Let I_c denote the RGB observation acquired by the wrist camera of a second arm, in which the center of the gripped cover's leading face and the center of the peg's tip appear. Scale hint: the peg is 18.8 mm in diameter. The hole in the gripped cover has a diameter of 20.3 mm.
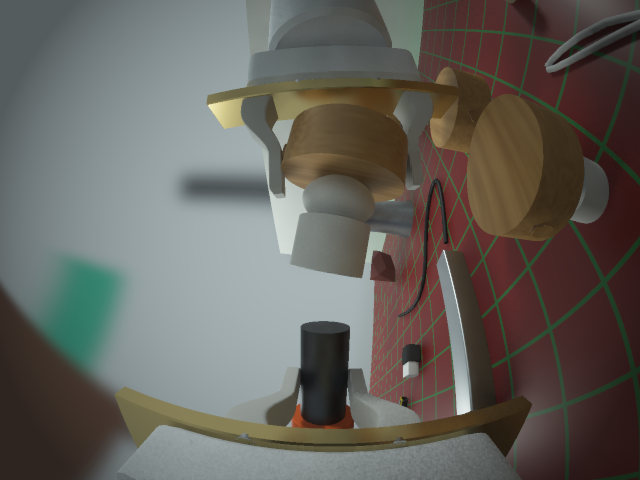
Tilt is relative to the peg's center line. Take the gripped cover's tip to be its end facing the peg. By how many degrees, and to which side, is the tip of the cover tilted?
10° to the left
